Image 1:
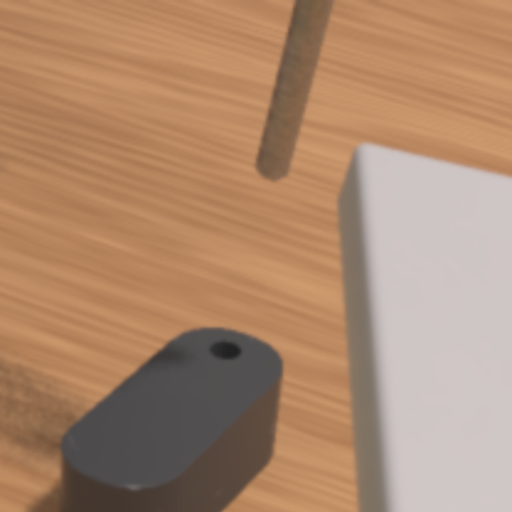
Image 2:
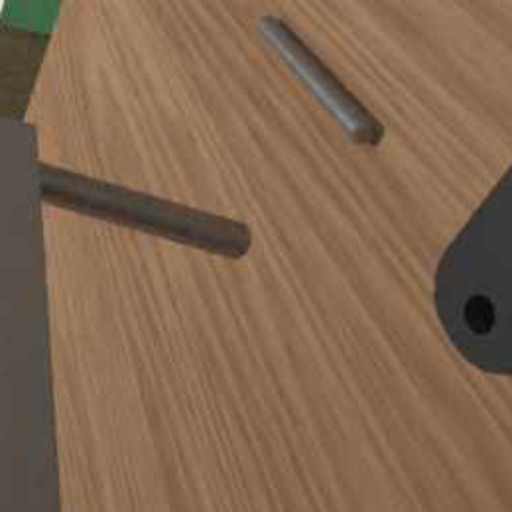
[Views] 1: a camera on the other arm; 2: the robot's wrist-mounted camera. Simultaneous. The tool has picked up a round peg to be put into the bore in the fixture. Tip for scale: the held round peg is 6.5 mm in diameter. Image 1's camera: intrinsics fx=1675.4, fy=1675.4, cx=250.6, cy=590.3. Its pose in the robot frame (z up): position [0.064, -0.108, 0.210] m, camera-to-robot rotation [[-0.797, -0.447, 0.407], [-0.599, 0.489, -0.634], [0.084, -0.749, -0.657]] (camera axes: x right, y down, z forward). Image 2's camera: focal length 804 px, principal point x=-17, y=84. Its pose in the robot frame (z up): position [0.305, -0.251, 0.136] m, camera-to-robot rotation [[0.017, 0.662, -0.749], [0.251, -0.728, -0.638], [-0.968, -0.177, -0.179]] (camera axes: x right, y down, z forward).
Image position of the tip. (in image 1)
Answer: x=270, y=173

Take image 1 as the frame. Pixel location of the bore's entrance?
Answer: x=225, y=350

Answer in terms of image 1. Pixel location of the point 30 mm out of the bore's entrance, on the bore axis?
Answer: x=237, y=218

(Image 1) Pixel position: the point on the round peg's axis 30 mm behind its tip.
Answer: x=307, y=27

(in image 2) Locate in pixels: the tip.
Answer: x=244, y=243

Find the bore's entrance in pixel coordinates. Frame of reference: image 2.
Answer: x=479, y=314

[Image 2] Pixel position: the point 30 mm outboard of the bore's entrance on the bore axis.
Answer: x=323, y=291

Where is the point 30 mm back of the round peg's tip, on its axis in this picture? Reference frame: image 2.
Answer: x=75, y=192

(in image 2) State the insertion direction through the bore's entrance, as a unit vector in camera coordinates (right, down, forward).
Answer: [0.97, 0.18, 0.18]

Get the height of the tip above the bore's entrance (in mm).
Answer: 43 mm

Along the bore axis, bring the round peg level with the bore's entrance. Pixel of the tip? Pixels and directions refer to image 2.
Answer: x=462, y=277

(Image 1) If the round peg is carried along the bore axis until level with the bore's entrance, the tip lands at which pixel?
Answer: x=251, y=365

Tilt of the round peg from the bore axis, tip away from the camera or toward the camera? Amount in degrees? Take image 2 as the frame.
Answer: toward, 5 deg

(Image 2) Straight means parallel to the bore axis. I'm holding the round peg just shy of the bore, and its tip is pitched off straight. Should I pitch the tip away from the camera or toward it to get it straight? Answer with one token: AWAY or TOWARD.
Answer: AWAY

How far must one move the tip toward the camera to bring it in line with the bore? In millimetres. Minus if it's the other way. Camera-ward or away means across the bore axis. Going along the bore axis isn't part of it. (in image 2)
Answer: 4

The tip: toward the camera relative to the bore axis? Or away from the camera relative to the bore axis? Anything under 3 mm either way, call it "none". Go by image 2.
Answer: away

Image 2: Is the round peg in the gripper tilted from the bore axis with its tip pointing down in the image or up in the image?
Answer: down

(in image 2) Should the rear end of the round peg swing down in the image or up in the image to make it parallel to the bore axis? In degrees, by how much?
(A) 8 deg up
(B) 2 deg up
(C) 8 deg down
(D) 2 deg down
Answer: C

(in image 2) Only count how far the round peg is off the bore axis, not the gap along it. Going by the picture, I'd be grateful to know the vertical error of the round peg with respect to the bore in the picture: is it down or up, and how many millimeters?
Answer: Up, 6 mm
